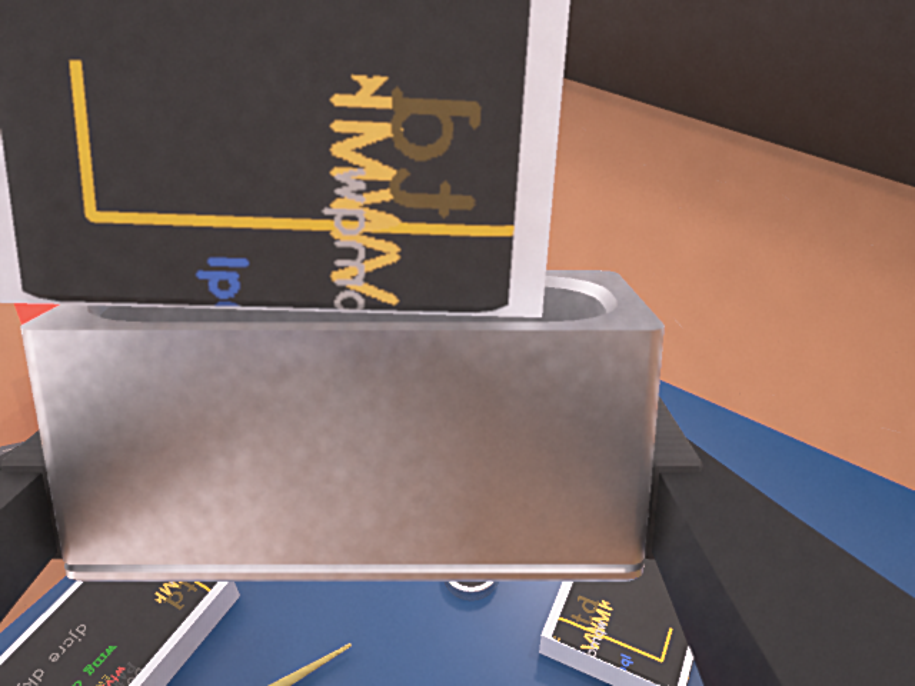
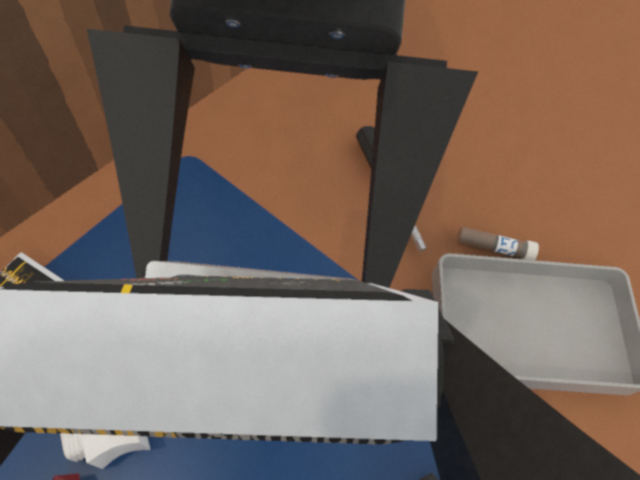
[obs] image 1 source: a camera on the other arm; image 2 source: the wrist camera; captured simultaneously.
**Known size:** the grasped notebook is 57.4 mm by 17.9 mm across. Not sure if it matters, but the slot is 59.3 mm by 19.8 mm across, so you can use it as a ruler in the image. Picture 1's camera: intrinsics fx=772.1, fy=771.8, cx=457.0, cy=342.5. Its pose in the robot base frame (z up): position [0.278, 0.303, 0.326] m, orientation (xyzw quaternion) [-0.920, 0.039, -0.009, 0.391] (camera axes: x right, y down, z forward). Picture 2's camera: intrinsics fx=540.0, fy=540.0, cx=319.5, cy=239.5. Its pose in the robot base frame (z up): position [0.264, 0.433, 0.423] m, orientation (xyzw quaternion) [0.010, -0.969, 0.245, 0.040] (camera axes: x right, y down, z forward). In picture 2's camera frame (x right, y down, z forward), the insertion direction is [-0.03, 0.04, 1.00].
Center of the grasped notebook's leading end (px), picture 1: (282,290)
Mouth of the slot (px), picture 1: (357,296)
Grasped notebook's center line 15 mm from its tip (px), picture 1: (279,156)
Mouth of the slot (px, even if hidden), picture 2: (253,317)
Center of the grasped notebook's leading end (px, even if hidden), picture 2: (280,307)
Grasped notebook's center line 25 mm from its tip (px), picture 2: (271,313)
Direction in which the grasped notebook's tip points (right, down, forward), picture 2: [0.02, 0.06, 1.00]
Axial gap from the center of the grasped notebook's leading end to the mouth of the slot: 1.7 mm
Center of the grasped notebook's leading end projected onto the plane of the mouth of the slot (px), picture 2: (280,306)
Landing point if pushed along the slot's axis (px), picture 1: (283,304)

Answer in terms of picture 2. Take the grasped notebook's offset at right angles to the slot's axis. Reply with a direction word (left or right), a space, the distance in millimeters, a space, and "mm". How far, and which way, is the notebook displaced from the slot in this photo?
right 8.4 mm

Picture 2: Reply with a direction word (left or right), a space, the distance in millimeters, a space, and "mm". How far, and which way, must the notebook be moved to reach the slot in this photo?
left 8.4 mm

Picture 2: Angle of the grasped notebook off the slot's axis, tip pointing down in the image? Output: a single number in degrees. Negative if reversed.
1

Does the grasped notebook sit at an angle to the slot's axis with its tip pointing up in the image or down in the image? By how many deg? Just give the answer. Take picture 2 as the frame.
1° down

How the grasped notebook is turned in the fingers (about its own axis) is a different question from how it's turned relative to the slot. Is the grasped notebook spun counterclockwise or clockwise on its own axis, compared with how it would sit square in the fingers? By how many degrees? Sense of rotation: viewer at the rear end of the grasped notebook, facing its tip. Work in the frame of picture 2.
0°

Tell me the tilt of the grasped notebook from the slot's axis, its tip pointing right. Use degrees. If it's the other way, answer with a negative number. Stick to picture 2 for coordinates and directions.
3

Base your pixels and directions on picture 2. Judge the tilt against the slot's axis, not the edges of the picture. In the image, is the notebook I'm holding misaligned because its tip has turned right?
Yes

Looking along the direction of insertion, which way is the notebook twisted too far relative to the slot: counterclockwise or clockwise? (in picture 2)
counterclockwise

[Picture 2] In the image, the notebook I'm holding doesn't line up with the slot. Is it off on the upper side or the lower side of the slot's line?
upper

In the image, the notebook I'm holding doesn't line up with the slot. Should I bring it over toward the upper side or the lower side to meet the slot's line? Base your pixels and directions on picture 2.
lower

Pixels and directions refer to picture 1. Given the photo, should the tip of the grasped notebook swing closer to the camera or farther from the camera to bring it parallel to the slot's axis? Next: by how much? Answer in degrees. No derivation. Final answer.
1° closer

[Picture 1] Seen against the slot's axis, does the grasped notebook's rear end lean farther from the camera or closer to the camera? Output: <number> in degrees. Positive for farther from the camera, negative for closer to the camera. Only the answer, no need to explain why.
-1
